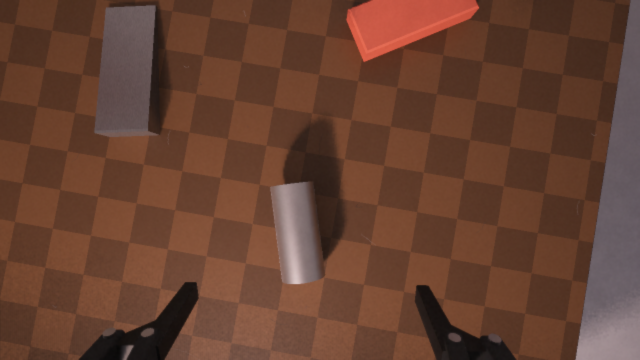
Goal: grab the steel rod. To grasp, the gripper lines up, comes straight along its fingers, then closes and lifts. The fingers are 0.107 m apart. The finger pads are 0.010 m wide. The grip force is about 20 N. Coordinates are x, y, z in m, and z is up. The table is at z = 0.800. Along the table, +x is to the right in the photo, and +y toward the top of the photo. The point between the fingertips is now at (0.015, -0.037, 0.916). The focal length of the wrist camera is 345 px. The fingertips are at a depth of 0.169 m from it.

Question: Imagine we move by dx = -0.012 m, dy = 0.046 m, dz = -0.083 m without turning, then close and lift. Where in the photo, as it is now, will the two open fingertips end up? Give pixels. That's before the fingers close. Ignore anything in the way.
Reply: (224, 195) and (369, 196)

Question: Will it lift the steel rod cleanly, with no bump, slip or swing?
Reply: No.
